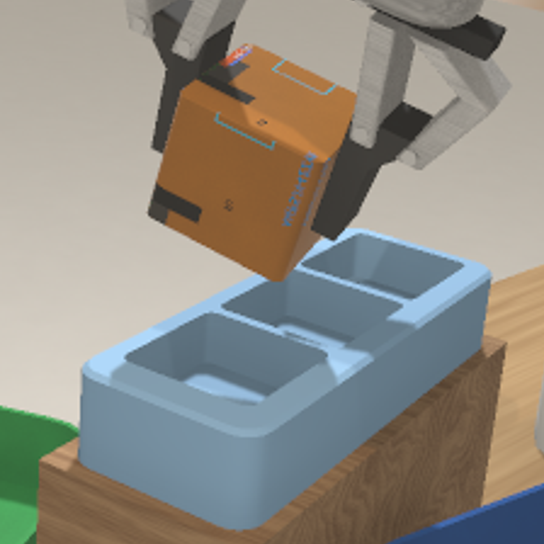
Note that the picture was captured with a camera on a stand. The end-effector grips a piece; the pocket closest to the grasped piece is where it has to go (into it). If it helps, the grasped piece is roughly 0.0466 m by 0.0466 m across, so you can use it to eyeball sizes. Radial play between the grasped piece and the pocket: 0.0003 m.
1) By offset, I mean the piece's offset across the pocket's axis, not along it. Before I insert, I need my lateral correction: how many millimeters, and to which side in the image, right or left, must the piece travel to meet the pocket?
1.3 mm, left

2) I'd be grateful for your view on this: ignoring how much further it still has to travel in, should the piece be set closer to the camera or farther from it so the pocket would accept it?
closer

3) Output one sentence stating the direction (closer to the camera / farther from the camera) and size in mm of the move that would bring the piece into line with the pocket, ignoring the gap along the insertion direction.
Move it 16.1 mm closer to the camera.

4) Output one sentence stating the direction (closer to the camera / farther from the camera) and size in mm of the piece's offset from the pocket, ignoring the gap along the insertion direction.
The piece is 16.1 mm farther from the camera.

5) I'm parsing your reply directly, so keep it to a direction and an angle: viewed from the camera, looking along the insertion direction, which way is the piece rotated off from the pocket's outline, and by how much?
counterclockwise 10°

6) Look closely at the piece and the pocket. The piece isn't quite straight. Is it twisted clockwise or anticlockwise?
anticlockwise

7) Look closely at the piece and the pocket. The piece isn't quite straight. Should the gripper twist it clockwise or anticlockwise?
clockwise

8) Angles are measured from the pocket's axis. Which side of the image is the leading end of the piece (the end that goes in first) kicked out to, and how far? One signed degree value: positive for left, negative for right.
11°

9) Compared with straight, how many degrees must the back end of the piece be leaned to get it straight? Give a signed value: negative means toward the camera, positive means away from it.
+15°

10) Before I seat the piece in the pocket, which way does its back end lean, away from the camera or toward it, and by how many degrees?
Toward the camera, by 15 degrees.
